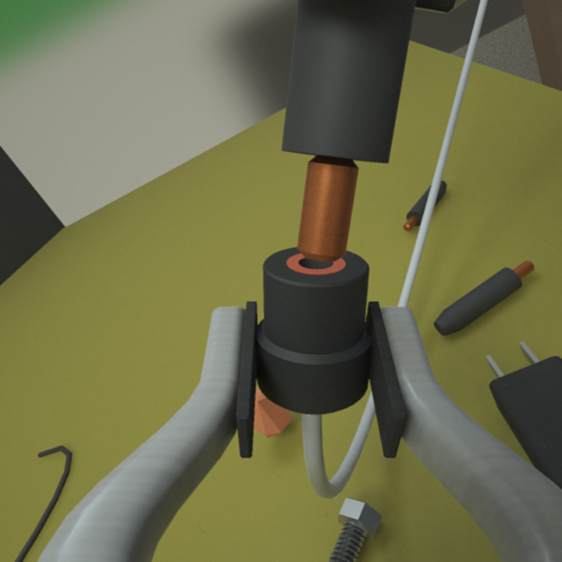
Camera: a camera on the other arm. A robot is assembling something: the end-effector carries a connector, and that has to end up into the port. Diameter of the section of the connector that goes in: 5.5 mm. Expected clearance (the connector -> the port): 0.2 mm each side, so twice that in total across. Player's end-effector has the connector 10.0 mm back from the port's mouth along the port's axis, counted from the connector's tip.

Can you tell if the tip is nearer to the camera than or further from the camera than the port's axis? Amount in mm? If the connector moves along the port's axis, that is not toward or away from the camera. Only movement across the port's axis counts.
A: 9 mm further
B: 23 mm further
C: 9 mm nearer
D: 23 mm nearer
D

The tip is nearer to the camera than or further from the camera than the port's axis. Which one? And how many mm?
23 mm nearer

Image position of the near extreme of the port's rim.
[315, 269]

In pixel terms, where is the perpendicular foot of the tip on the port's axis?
[317, 204]

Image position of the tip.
[320, 257]

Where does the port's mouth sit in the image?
[315, 262]

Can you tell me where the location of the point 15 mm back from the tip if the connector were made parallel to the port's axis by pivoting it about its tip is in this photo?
[325, 116]

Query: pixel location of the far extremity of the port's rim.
[316, 256]

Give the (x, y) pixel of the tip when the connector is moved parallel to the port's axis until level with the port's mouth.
[317, 334]

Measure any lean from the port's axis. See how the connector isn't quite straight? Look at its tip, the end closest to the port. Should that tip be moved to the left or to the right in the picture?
Right

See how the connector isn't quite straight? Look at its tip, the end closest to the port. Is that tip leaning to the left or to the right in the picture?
Left

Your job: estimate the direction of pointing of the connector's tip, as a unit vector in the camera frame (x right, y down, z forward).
[-0.12, 0.96, 0.25]

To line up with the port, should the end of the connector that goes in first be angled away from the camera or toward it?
away

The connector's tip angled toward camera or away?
toward

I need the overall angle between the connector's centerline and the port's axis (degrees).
11.7
